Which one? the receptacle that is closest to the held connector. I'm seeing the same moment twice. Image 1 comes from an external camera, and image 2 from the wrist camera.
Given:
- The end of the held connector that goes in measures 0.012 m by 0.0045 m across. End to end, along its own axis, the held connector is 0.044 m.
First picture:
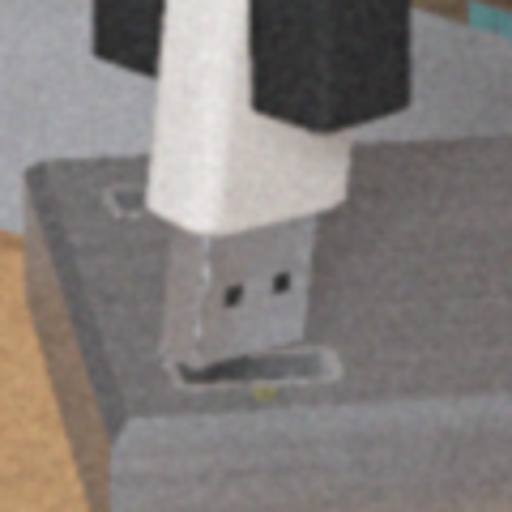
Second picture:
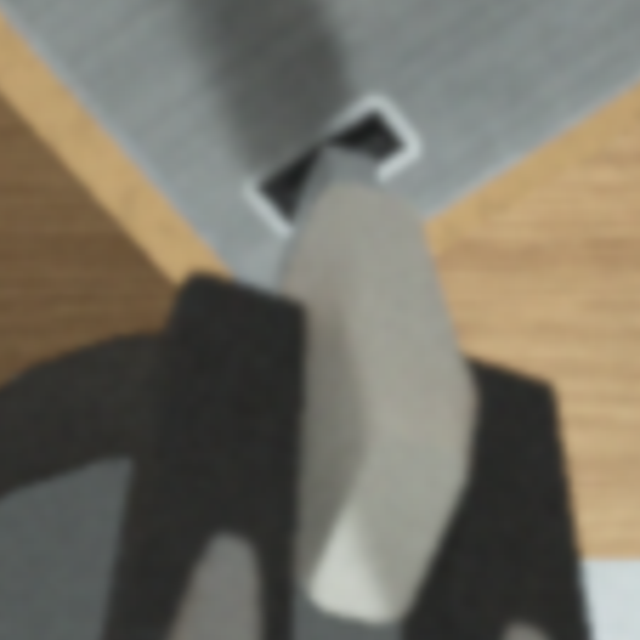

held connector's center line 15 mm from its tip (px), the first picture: (249, 170)
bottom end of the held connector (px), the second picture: (324, 217)
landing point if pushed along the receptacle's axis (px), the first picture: (230, 380)
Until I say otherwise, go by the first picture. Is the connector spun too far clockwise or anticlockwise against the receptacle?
anticlockwise
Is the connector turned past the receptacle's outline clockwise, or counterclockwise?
counterclockwise
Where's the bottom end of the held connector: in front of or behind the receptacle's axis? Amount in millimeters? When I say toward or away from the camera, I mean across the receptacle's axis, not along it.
in front, 2.3 mm
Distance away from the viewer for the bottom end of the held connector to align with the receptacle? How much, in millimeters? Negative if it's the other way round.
+2.3
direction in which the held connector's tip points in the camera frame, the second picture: [-0.10, -0.40, 0.91]
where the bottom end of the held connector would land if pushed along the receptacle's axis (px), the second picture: (323, 199)
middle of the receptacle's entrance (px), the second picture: (331, 167)
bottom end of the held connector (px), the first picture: (231, 346)
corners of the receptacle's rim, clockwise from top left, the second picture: (253, 187), (376, 104), (411, 146), (288, 228)
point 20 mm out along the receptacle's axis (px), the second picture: (337, 296)
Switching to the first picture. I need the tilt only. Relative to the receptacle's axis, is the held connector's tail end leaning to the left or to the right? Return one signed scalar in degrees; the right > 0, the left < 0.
+5
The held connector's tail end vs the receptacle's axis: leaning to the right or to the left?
right
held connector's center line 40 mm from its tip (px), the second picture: (380, 493)
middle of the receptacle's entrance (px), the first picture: (254, 368)
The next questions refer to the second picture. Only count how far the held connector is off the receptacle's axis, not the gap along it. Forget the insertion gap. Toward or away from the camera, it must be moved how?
Toward the camera
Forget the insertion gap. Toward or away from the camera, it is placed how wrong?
Too far away from the camera
